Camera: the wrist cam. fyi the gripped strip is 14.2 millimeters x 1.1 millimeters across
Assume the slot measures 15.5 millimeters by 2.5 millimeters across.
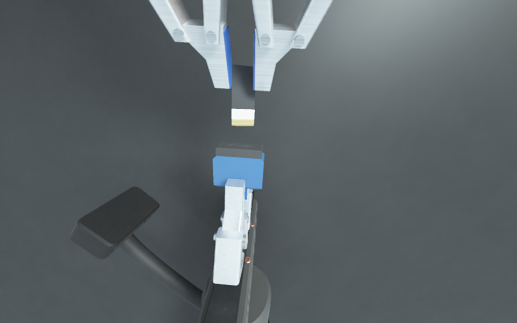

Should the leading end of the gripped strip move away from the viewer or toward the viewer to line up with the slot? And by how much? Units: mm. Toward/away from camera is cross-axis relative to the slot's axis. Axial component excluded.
Toward, 10.0 mm
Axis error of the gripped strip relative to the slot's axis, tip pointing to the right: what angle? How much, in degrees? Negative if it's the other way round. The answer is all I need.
0
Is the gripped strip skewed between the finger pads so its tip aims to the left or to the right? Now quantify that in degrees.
0 degrees
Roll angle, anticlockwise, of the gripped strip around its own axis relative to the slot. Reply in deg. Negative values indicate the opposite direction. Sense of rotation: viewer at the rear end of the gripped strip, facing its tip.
+19
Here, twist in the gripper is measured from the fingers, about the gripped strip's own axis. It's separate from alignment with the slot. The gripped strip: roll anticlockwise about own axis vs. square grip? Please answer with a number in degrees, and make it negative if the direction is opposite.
+19
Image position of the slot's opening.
(240, 146)
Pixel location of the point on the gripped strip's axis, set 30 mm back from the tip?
(244, 73)
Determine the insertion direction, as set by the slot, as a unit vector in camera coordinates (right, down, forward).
[-0.06, 0.93, 0.37]
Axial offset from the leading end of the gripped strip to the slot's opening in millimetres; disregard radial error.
10.8 mm
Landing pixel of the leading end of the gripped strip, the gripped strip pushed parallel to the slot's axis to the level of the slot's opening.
(242, 141)
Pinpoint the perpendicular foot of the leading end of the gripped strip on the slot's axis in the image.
(240, 128)
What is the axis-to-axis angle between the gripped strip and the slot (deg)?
0 degrees
